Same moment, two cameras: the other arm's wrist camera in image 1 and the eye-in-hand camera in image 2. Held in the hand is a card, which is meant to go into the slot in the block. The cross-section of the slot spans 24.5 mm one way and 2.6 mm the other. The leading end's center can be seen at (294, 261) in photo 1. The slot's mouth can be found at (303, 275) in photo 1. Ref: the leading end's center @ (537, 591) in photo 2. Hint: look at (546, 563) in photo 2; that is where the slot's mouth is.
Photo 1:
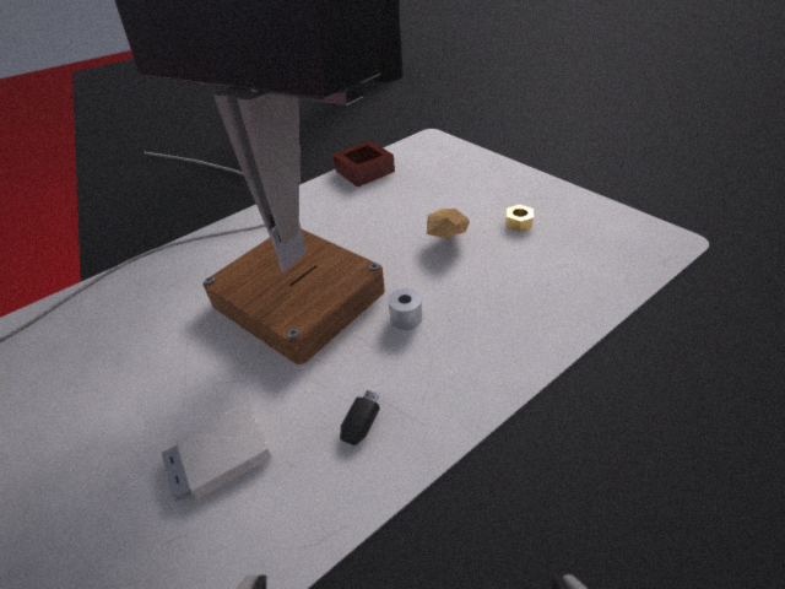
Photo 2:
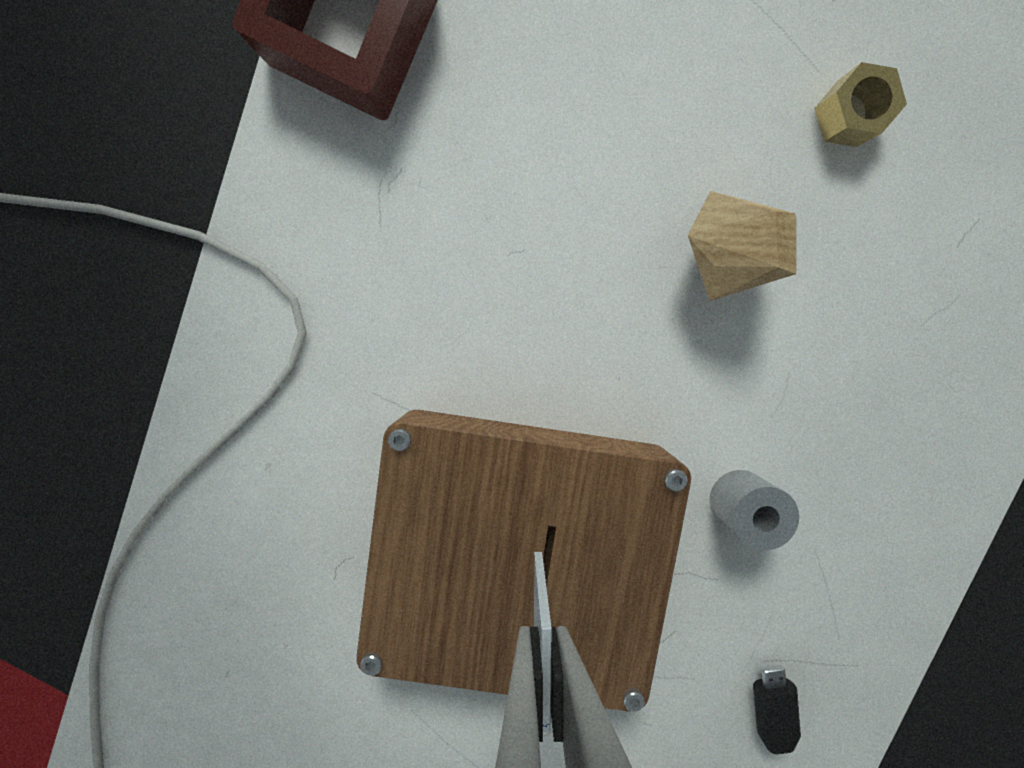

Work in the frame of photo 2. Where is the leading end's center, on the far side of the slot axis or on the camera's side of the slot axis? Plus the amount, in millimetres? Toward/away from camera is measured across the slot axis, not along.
1.4 mm to the far side

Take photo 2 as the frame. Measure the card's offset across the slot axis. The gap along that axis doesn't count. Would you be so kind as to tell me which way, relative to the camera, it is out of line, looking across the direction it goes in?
Away from the camera

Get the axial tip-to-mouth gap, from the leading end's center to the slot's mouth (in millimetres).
12.0

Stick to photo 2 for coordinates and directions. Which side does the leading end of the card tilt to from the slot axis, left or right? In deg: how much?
0 degrees

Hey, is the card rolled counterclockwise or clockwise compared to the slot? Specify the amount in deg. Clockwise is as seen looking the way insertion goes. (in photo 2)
8 degrees counterclockwise

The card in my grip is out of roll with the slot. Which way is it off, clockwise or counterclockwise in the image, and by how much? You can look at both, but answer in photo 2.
Counterclockwise, by 8°.

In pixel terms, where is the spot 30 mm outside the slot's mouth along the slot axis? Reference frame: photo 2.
(555, 628)

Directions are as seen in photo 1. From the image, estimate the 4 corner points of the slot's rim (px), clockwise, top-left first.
(289, 285), (315, 265), (318, 266), (291, 286)

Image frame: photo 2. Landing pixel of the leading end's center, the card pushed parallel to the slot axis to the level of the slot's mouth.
(535, 568)

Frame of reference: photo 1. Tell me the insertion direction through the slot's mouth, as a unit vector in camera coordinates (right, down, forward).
[0.09, 0.73, 0.68]

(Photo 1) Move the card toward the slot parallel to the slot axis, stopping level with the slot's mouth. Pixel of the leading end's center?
(298, 275)

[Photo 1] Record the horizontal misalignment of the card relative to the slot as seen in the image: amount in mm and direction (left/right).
3.5 mm left

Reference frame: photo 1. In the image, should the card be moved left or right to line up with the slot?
Right
